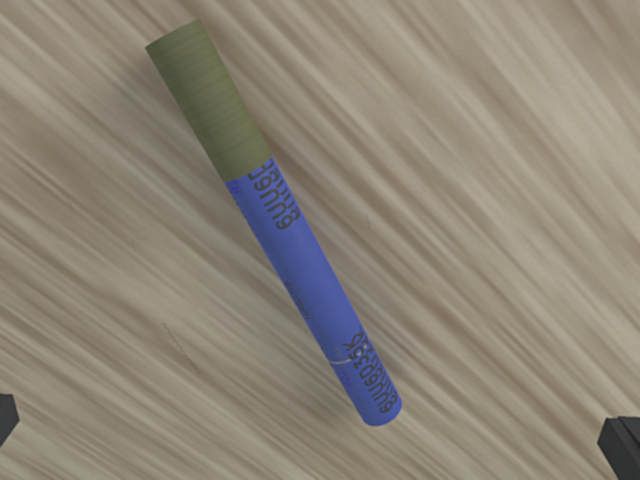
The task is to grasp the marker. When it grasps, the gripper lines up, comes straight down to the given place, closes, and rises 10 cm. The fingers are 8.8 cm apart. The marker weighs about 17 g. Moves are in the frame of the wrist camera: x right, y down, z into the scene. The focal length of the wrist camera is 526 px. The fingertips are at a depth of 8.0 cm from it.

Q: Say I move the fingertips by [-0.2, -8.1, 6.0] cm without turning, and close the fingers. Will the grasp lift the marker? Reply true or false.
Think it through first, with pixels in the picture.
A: Open fingertips: [139, 27] and [470, 41]
Their height above the table: 0.5 cm
Way in: clear.
The fingers overlap it by 1.2 cm from their tips.
They only catch its edge, so the first finger pushes it aside.
Answer: false
